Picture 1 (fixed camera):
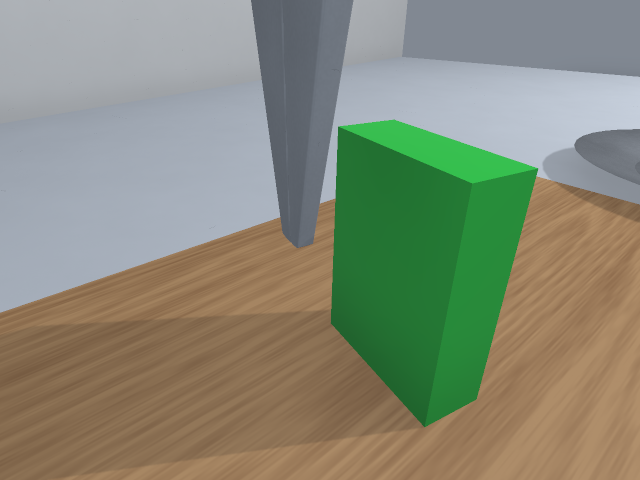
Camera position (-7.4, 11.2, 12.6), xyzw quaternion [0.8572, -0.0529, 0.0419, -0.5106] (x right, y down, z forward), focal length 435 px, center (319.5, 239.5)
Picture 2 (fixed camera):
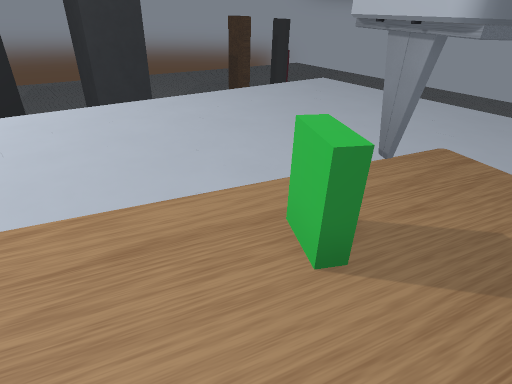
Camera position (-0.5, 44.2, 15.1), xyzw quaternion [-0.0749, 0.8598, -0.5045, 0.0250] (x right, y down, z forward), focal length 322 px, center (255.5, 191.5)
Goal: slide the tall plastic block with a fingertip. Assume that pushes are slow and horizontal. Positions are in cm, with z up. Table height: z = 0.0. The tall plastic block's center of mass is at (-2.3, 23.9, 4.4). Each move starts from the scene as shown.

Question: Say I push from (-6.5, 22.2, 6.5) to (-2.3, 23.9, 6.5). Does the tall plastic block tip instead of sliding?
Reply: Yes.

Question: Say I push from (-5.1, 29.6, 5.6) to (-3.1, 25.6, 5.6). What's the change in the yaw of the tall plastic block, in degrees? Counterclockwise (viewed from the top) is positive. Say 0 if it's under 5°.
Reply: 0

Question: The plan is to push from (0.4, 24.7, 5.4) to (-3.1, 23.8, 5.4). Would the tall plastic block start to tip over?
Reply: Yes
